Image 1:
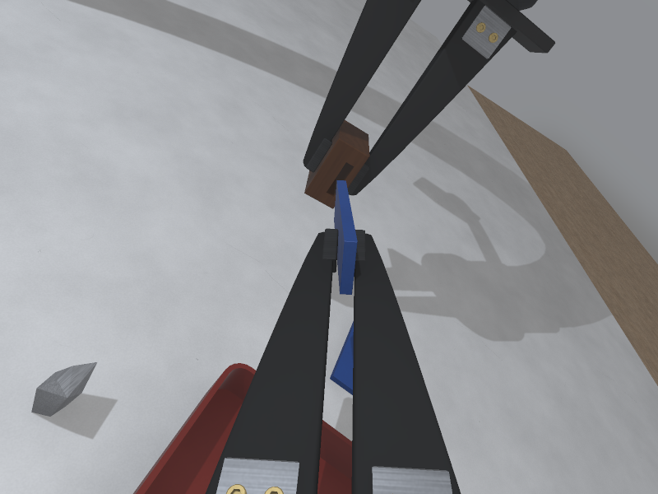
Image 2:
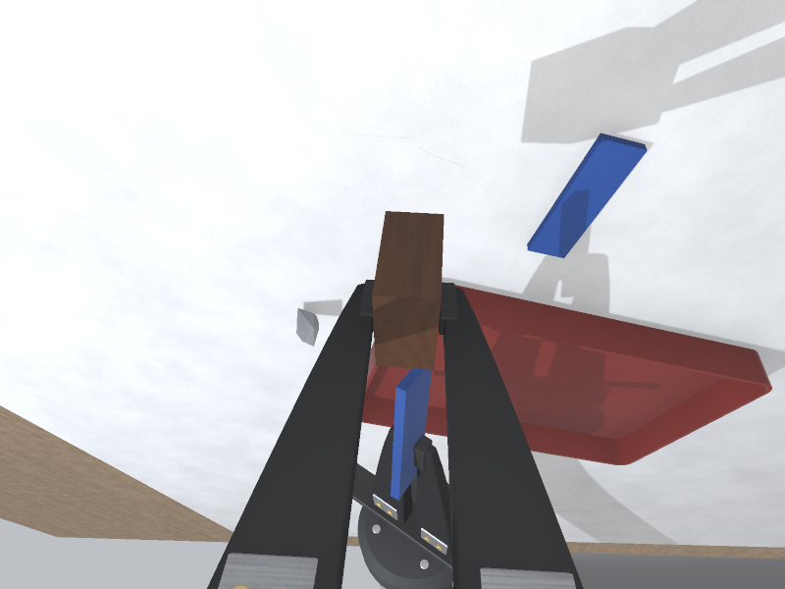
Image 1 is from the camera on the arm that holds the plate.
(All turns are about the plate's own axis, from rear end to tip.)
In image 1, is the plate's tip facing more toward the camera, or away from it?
away

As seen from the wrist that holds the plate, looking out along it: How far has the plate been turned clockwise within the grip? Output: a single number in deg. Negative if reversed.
2.5

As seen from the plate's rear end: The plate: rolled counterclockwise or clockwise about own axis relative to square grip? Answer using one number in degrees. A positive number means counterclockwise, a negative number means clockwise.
-2.5

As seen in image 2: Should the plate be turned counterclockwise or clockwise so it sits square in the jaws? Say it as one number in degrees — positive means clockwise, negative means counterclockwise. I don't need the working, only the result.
2.5
